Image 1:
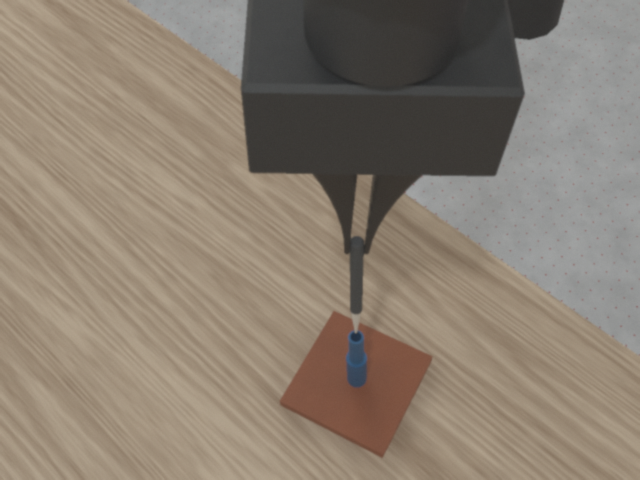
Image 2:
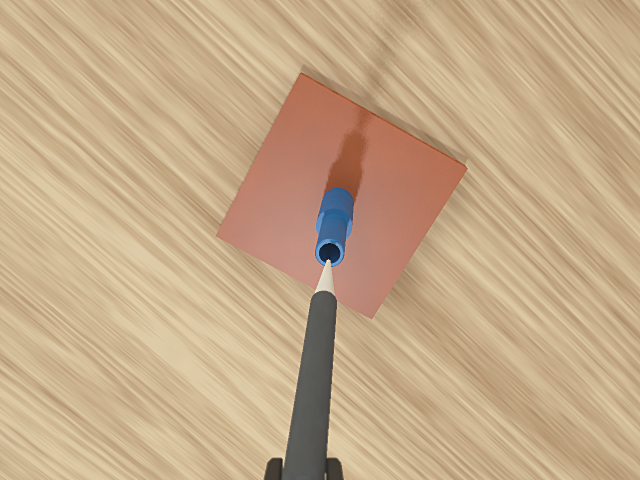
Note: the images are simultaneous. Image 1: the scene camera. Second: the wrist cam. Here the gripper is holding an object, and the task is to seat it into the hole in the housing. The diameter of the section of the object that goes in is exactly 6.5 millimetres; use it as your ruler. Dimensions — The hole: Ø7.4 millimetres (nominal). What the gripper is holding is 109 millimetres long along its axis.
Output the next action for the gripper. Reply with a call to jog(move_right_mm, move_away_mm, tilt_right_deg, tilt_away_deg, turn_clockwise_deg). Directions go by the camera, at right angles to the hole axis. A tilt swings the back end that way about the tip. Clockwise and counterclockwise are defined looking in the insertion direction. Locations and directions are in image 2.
jog(-0.1, -0.3, -1, -1, 0)
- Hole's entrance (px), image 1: [355, 336]
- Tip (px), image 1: [355, 332]
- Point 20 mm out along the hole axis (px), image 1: [355, 322]
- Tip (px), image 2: [328, 261]
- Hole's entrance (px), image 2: [329, 253]
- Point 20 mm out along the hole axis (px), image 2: [326, 274]
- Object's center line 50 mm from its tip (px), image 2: [320, 331]
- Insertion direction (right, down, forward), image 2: [0.07, -0.30, 0.95]
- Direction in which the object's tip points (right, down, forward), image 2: [0.05, -0.32, 0.94]
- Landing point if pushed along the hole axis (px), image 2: [329, 254]
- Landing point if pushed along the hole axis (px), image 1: [356, 337]

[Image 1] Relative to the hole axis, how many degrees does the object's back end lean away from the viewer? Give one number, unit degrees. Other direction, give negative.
-1
